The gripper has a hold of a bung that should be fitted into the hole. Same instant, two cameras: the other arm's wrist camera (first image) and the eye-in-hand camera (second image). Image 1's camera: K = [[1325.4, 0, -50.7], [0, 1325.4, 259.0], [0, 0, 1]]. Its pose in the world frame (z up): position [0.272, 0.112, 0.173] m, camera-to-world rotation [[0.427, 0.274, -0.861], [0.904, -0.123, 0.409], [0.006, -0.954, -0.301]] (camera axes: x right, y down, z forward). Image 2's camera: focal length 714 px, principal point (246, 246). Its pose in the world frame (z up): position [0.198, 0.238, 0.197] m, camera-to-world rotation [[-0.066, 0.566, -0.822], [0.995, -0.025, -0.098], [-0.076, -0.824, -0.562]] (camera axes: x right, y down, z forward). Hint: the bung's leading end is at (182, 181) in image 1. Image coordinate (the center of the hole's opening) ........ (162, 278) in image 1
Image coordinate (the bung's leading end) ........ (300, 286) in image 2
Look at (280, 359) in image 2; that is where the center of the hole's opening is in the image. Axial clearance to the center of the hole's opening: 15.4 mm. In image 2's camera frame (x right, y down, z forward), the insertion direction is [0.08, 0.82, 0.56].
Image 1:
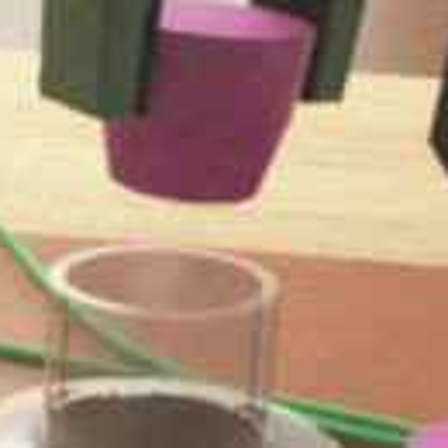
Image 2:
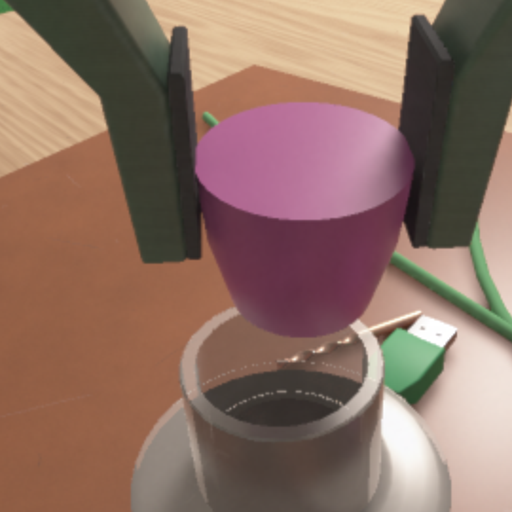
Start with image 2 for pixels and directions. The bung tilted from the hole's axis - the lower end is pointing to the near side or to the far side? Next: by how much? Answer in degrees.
5° to the far side

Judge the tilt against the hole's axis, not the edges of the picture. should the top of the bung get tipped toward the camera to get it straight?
no

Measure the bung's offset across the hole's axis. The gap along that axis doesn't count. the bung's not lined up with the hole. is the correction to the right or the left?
to the left

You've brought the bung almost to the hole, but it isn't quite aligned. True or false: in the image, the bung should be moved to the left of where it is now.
True

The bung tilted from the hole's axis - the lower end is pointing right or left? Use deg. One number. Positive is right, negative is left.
-2

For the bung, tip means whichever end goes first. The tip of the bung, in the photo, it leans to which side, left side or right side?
left

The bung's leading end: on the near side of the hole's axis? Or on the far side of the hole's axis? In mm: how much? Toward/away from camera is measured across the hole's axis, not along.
1.7 mm to the far side

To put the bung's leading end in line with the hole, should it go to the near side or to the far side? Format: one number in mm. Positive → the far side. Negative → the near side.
-1.7
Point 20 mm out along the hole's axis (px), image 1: (169, 158)
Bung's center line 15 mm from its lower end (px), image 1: (196, 90)
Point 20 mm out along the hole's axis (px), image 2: (274, 272)
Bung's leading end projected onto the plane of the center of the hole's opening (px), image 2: (303, 352)
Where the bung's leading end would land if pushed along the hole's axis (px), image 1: (177, 271)
